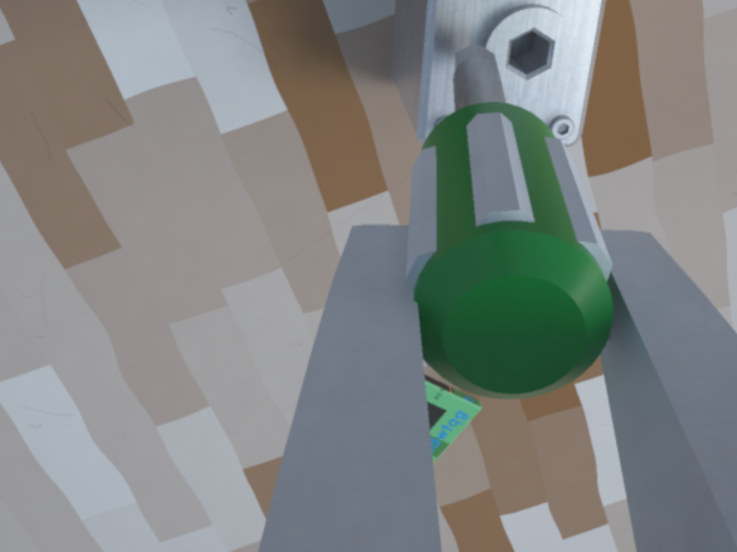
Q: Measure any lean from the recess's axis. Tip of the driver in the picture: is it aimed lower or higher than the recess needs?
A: lower
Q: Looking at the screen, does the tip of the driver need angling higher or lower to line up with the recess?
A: Higher
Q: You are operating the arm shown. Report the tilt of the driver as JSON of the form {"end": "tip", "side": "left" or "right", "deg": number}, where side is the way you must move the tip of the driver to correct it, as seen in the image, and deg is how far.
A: {"end": "tip", "side": "left", "deg": 11}
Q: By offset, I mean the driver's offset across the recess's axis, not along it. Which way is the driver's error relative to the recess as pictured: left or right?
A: Left
